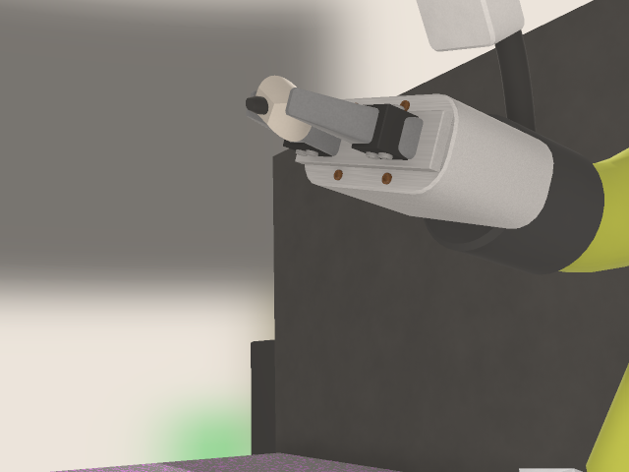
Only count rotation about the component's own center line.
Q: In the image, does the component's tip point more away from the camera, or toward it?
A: toward
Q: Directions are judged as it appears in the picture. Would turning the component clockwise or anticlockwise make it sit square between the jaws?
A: anticlockwise
